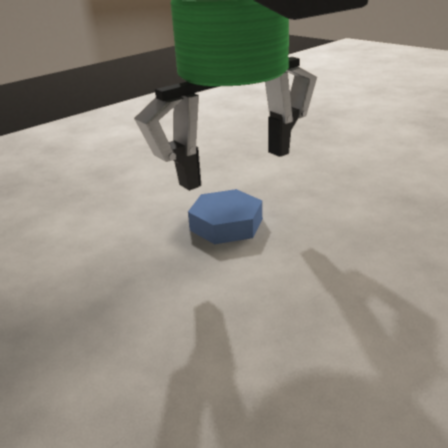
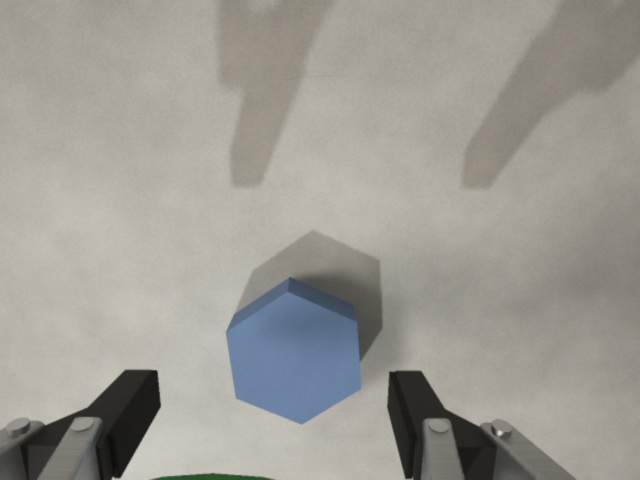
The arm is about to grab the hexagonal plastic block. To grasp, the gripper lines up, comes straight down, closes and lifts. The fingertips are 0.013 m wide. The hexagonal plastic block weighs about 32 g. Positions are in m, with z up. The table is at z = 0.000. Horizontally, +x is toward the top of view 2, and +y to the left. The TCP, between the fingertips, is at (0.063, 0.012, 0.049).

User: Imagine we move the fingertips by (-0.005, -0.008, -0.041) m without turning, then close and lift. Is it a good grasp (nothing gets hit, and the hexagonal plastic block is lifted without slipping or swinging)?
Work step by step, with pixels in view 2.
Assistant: Open fingertips: (218, 339) and (391, 340)
Their height above the table: 0.008 m
Way in: clear.
The fingers overlap it by 0.008 m from their tips.
Width at the pads: 0.050 m
Once gripped, the pads press on it head-on.
Weight: about 32 g
Center of mass: (295, 350), 0.005 m horizontally from the middle of where it's gripped
The pads can hold that.
Answer: Yes.
